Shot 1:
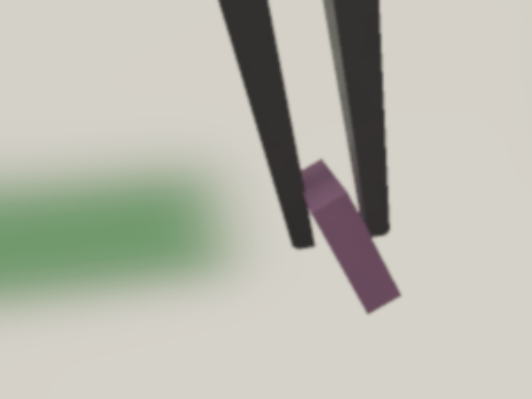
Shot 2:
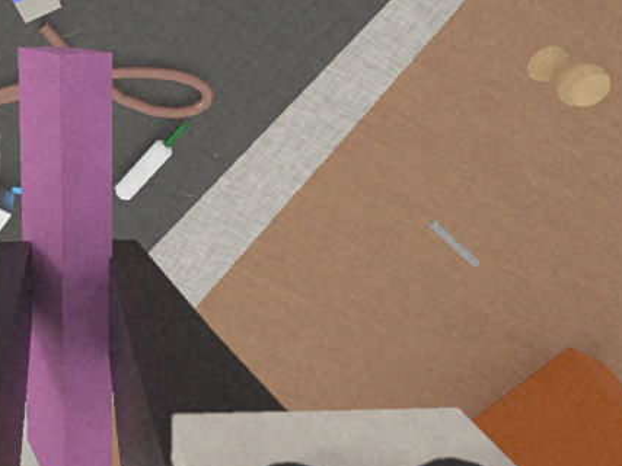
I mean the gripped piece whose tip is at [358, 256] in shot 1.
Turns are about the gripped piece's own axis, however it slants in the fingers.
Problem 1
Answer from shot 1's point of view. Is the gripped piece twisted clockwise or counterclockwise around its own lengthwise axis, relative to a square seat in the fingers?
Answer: counterclockwise
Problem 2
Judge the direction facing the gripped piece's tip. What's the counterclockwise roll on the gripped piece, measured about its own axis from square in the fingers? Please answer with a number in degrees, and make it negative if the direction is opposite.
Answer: 20
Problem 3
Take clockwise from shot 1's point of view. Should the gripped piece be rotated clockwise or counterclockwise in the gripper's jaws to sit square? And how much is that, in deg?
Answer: clockwise, 20°
